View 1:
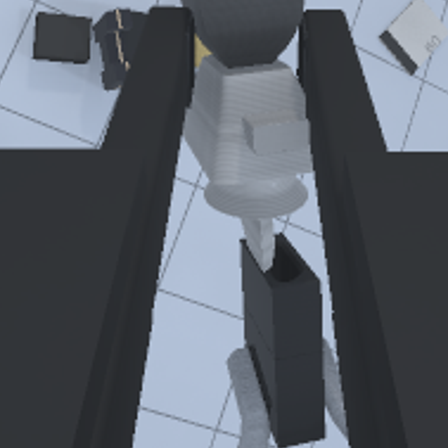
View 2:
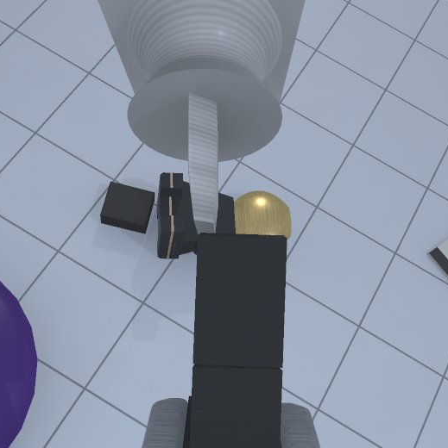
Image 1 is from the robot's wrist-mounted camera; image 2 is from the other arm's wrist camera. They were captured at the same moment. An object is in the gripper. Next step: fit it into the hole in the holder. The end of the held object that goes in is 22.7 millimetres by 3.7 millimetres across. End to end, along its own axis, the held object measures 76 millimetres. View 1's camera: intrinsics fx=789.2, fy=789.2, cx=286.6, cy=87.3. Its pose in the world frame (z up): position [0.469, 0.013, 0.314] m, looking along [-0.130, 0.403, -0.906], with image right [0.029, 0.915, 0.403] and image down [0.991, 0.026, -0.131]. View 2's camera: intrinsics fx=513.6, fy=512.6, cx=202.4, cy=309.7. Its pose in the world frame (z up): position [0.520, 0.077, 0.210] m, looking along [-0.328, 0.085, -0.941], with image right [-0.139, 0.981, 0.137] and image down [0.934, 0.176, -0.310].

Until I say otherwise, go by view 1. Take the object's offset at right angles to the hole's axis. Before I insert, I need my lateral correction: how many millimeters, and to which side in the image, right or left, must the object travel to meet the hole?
4 mm, right

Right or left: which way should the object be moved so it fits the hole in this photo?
right

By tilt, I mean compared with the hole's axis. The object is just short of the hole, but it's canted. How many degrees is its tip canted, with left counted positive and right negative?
-2°

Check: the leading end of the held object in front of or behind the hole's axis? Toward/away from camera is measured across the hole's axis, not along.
In front
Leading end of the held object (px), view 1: (260, 257)
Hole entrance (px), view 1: (277, 257)
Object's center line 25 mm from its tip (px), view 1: (251, 154)
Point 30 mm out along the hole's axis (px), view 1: (273, 135)
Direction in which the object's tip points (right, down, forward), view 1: [0.07, 0.98, 0.21]
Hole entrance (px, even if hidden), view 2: (237, 250)
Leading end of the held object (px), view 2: (205, 230)
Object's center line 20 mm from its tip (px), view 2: (205, 100)
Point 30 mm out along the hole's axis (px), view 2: (244, 63)
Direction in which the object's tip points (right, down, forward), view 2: [0.00, 1.00, -0.03]
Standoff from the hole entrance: 2 mm
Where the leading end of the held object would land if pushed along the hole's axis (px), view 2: (204, 245)
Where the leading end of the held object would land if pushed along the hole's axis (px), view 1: (260, 266)

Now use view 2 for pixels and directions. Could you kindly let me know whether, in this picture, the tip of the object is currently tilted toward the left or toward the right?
The tip is tilted toward the right.

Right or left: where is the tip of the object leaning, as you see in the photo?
right
